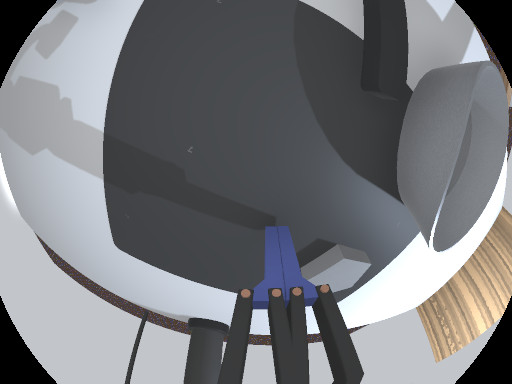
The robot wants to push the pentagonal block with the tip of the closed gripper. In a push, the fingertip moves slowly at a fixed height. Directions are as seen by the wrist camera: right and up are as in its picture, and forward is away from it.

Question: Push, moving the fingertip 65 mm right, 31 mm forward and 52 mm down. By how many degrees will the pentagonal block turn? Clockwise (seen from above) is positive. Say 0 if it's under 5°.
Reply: 0

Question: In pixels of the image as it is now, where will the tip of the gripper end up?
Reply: (332, 270)

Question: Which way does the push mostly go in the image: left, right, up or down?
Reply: right

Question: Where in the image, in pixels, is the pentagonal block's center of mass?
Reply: (335, 273)
